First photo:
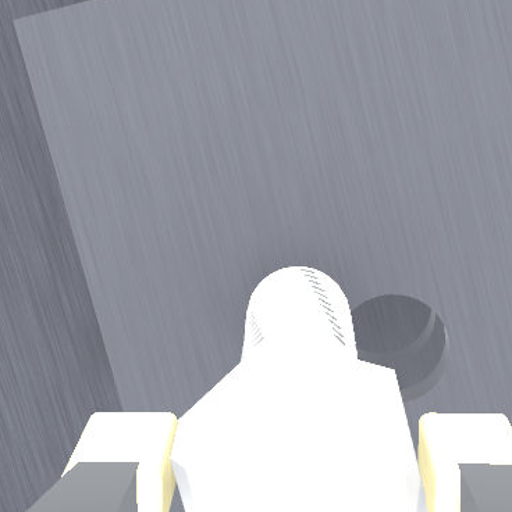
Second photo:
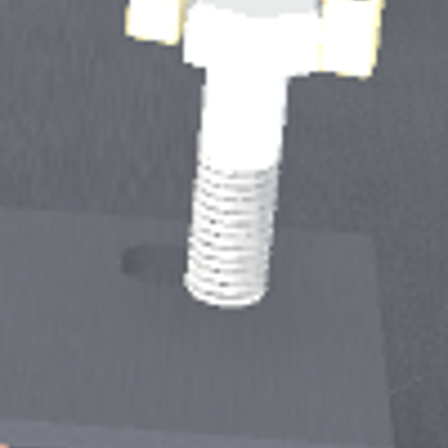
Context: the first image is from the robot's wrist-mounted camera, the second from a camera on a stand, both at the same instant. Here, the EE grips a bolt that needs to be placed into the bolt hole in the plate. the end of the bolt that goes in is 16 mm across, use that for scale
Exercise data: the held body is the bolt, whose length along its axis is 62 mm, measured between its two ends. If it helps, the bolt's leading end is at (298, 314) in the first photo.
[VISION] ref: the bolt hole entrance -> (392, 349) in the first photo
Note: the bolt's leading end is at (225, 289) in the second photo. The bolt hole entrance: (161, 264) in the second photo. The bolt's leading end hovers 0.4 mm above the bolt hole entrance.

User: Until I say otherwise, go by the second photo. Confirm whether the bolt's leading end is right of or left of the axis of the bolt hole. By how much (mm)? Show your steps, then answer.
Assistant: Leading end at (225, 289), bolt hole at (161, 264)
Gap along the axis ≈ 0.4 mm
Pushed straight in, it lands at (225, 291)
Its miss has a component of 66.2 px right
Scale that way ≈ 5.11 px/mm
Offset = 66.2 / 5.11 = 13.0 mm
Final answer: right, 13.0 mm

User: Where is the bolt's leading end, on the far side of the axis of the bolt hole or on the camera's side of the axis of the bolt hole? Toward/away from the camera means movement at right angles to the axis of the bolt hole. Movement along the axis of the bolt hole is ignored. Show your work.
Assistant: The second photo: leading end at (225, 289), bolt hole at (161, 264)
The first photo: leading end at (298, 314), bolt hole at (392, 349)
Let g be the gap along the axis, d the offset away from the second photo's camera, and s the offset to the right in the second photo
s ≈ 13.0 mm
In the second photo it looks -3.7 mm out along the axis: 0.88 g + 0.48 d - 0.01 s = -3.7
In the first photo it looks -8.4 mm out along the axis: 0.31 g + 0.95 d - 0.04 s = -8.4
Solving: g = 0.6 mm, d = -8.5 mm
Final answer: camera's side

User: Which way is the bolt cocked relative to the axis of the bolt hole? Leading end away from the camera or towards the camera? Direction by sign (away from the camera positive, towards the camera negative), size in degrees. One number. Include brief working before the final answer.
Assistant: Leading end at (225, 289)
50 mm back along its center line: (249, 53)
If it were straight, that would be at (248, 57)
The difference has a component of 4.1 px away from the camera
At about 2.22 px/mm, that's 4.1 / 2.22 = 1.8 mm
Its back end leans asin(1.8 / 50) = 2° that way, so its leading end points towards the camera
Final answer: -2
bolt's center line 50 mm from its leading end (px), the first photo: (301, 452)
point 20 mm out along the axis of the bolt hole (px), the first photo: (404, 393)
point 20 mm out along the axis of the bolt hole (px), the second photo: (169, 174)
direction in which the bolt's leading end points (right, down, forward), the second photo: [-0.05, 0.90, 0.42]
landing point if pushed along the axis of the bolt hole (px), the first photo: (298, 313)

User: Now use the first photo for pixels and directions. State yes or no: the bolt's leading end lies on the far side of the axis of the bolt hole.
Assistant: no
